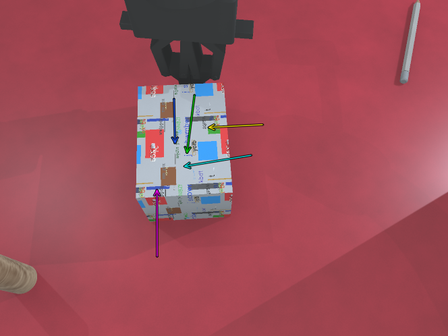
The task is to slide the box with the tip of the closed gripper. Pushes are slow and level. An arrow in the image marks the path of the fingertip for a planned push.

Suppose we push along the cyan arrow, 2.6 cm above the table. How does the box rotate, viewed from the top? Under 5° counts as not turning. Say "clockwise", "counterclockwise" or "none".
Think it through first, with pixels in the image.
The push goes from (251, 155) to (184, 166).
In the image, it goes mostly left.
The center of mass is at (185, 153).
The push's line passes below the center of mass.
Pushing left, below the center of mass, turns it clockwise.
Answer: clockwise
